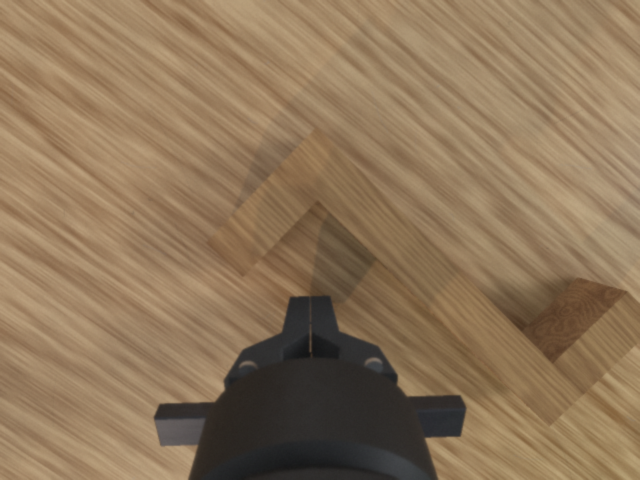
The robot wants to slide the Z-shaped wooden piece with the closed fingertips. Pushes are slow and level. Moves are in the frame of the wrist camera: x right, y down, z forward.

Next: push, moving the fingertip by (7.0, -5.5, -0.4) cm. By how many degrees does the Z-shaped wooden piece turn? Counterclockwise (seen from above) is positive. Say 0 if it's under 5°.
-38

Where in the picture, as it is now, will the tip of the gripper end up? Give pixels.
(478, 187)

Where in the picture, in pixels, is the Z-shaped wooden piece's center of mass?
(427, 277)

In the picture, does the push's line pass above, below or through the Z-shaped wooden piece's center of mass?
Above it
